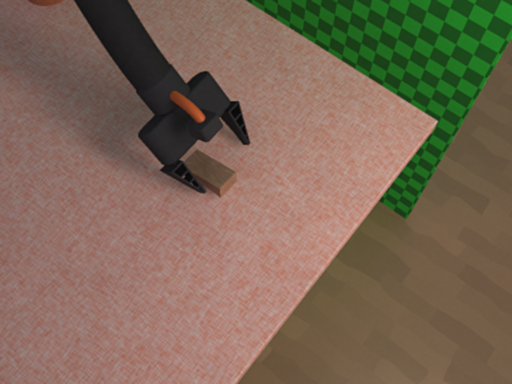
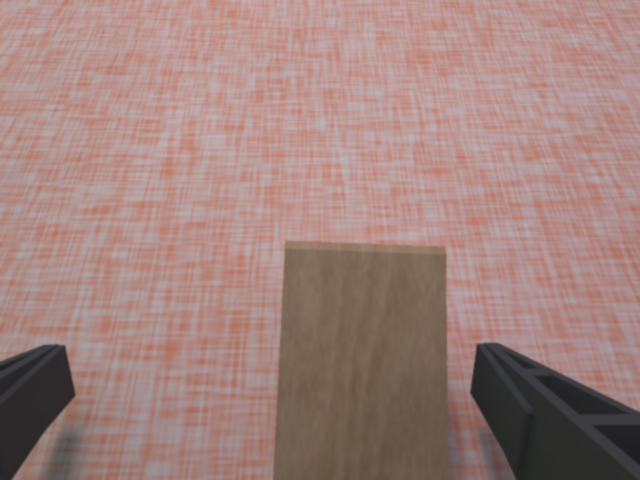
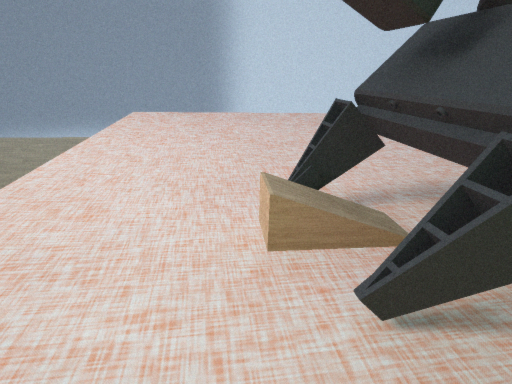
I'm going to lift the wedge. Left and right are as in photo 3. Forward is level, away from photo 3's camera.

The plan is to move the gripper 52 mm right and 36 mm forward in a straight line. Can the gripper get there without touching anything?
Yes
